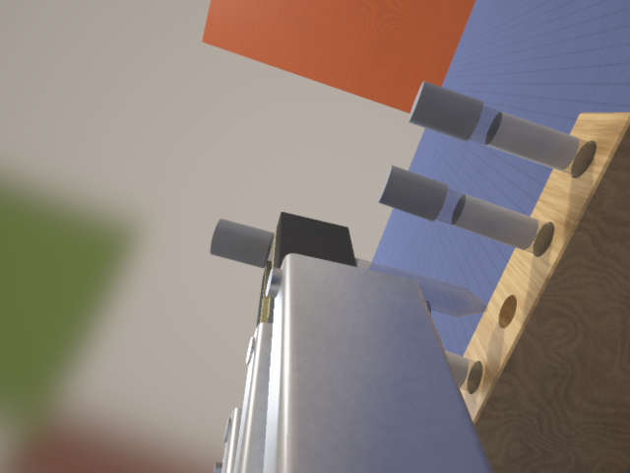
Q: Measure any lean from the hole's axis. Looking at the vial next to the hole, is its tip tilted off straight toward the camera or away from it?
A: Its tip is tilted off away from the camera.
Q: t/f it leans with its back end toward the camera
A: true
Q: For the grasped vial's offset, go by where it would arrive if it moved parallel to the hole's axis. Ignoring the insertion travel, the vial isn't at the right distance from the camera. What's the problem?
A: It's too far from the camera.
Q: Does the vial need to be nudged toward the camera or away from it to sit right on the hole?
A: Toward it
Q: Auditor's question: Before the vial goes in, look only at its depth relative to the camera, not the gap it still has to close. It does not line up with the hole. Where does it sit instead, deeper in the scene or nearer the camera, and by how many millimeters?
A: Deeper in the scene, 3.5 mm
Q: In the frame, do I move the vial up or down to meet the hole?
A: up
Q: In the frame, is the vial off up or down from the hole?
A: down
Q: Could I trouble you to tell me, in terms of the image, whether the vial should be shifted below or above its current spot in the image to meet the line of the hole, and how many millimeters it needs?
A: Above, 1.2 mm
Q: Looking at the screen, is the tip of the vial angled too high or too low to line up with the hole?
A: Too high
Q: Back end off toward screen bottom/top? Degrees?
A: Toward screen bottom, 5°
